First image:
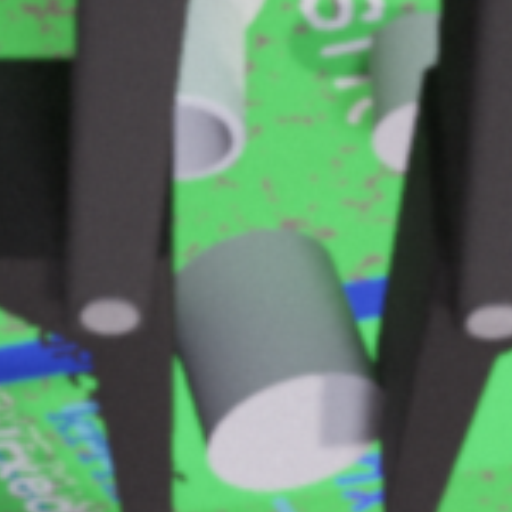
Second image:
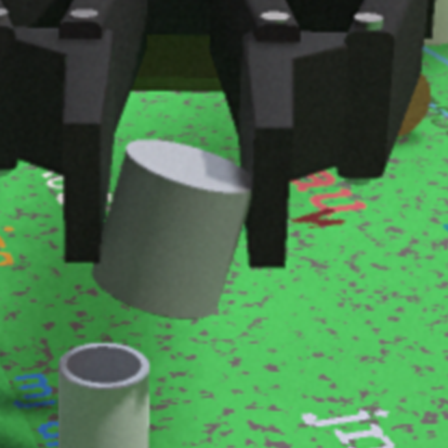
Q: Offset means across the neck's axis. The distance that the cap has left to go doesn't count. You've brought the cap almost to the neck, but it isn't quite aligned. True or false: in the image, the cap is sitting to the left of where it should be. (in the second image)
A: False
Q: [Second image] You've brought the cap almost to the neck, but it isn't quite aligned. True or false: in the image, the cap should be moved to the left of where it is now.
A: True
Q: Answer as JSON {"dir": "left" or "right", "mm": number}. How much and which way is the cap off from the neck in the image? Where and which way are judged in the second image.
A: {"dir": "right", "mm": 7}
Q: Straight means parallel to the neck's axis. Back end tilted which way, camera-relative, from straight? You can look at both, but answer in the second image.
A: Away from the camera.
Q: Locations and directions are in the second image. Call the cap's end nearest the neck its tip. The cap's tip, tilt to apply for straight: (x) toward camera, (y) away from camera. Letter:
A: y
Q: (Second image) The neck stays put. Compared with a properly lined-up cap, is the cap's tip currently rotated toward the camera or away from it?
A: The tip is rotated 4.5° toward the camera.
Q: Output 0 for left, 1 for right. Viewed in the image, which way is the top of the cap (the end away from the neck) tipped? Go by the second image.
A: 1
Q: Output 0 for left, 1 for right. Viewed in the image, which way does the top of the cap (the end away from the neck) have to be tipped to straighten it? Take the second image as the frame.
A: 0
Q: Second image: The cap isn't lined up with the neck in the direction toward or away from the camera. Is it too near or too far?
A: Too near
